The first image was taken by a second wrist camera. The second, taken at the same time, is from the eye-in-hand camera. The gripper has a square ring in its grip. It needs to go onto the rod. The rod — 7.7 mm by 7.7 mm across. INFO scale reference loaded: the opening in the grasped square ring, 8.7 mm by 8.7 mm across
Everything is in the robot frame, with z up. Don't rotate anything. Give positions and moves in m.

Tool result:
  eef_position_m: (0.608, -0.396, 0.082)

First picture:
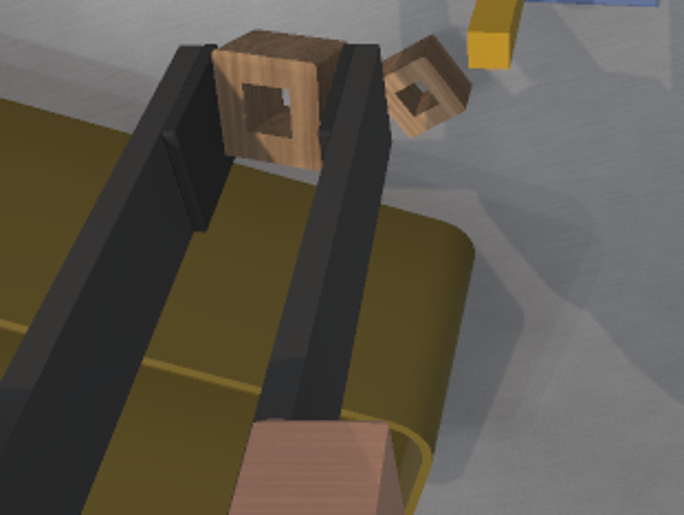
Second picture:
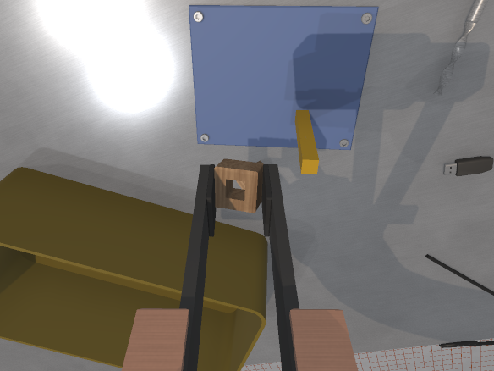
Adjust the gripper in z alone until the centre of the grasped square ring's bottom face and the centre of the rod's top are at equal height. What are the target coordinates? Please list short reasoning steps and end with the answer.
Now at (0.608, -0.396, 0.082)
Move by (0.000, 0.000, -0.012)
x: 0.608 + 0.000 = 0.608
y: -0.396 + 0.000 = -0.396
z: 0.082 - 0.012 = 0.070
Answer: (0.608, -0.396, 0.070)
